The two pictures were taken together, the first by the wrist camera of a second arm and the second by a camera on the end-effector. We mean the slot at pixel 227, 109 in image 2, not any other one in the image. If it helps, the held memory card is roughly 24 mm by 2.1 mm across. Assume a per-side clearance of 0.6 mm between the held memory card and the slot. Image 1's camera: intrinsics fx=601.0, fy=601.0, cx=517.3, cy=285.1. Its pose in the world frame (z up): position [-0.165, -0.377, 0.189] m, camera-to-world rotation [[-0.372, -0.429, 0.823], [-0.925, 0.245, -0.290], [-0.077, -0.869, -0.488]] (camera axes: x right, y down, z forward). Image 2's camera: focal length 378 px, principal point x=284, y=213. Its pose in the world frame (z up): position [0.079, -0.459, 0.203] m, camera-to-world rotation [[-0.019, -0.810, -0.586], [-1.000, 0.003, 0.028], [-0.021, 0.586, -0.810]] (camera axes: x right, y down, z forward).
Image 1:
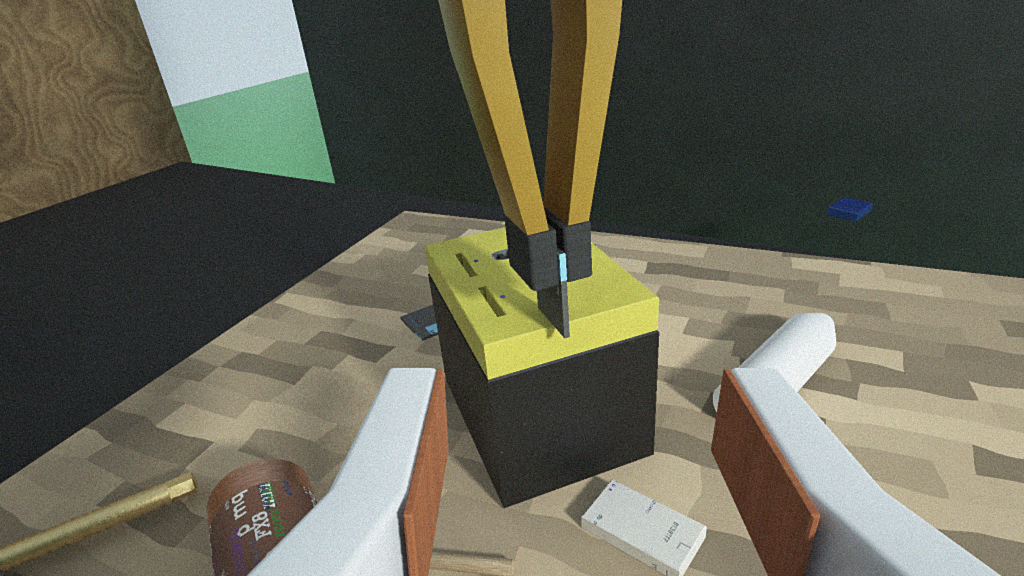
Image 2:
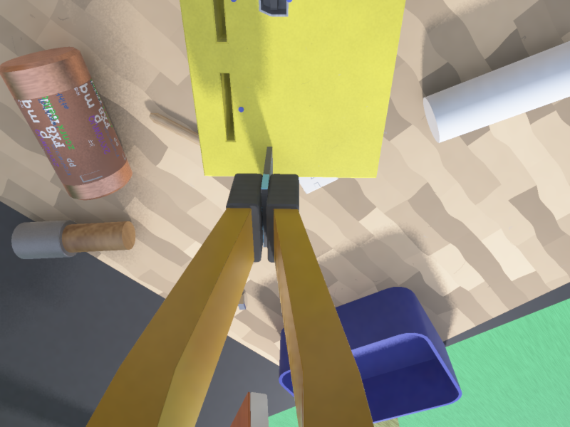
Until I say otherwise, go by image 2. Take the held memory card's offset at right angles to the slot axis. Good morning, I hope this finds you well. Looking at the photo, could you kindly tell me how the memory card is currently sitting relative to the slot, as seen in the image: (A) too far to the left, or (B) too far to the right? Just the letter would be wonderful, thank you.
B
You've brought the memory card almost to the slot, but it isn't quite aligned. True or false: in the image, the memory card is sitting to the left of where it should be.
False
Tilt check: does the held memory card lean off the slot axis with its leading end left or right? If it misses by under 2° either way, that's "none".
none
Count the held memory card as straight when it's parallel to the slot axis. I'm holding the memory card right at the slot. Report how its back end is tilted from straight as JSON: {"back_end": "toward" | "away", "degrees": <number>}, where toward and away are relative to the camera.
{"back_end": "toward", "degrees": 2}
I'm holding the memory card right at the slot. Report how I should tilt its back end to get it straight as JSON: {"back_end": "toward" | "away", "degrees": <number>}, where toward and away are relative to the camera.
{"back_end": "away", "degrees": 2}
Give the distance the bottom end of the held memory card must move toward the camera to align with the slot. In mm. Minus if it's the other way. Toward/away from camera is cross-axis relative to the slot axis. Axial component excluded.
22.1
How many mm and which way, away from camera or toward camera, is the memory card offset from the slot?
22.1 mm away from the camera.
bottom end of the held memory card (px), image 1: x=553, y=322
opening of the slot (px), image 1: x=491, y=300
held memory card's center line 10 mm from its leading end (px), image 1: x=551, y=298
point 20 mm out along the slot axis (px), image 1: x=485, y=254
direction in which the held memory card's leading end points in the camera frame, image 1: [0.09, 0.88, 0.46]
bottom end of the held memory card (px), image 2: x=270, y=173
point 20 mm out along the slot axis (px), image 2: x=218, y=131
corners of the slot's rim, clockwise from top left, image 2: x=219, y=73, x=229, y=73, x=234, y=141, x=226, y=141
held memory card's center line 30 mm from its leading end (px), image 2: x=265, y=216
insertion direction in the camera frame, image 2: [0.02, -0.59, 0.81]
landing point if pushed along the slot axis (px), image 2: x=270, y=173
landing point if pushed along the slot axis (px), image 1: x=553, y=323
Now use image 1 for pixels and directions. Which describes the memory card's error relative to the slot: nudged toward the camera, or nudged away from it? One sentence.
It's nudged toward the camera.
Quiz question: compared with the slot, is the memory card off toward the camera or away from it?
Toward it
